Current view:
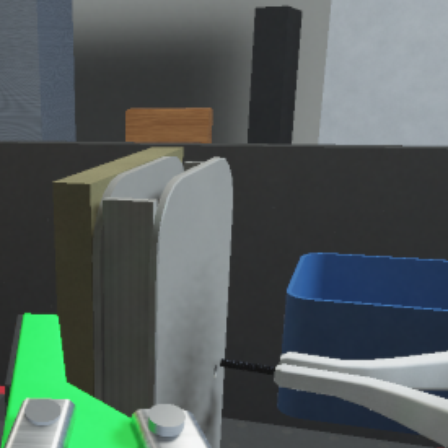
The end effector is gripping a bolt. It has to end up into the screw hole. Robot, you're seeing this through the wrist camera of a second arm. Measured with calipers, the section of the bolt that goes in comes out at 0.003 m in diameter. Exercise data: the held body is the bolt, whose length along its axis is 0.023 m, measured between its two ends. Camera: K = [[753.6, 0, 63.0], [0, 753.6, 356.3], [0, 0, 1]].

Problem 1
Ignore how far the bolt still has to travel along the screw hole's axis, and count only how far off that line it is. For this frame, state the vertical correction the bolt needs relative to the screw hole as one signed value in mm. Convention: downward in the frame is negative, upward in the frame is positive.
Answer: -3.2 mm

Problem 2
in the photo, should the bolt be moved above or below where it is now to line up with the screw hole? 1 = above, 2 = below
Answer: 2
